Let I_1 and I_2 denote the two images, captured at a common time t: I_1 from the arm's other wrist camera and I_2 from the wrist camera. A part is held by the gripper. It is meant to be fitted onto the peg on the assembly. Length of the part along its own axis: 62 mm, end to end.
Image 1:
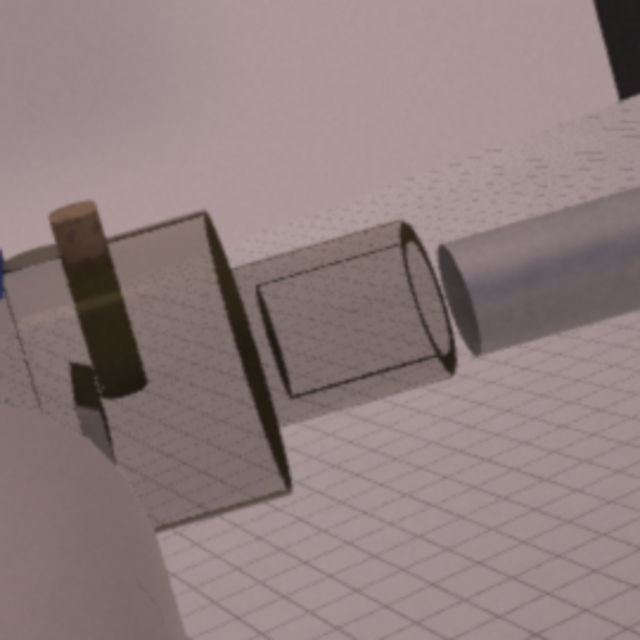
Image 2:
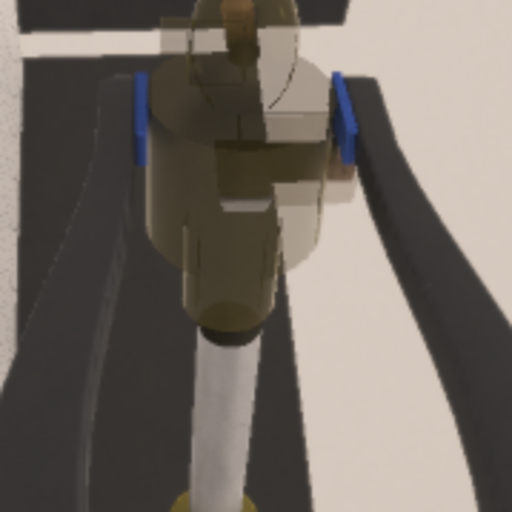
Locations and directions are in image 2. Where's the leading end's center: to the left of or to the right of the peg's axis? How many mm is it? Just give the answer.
Left, 0.6 mm
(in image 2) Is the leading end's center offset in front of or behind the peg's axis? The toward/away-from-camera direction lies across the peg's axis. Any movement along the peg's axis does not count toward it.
Behind
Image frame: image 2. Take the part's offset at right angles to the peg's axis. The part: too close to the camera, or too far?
Too far
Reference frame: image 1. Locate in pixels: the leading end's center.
(427, 297)
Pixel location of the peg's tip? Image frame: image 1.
(458, 300)
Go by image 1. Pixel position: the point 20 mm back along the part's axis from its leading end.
(228, 354)
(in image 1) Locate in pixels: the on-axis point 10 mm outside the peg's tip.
(356, 329)
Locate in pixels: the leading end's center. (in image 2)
(228, 299)
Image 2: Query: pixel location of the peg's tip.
(229, 324)
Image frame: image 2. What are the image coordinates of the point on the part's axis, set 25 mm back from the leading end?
(235, 189)
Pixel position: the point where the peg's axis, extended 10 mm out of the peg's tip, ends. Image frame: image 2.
(232, 283)
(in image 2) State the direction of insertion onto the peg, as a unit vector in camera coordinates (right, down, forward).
[0.00, 0.87, 0.50]
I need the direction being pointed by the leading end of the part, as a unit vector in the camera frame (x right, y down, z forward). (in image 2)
[0.00, 0.87, 0.50]
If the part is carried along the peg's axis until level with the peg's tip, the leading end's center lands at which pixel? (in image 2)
(227, 307)
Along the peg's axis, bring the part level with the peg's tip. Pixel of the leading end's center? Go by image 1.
(447, 291)
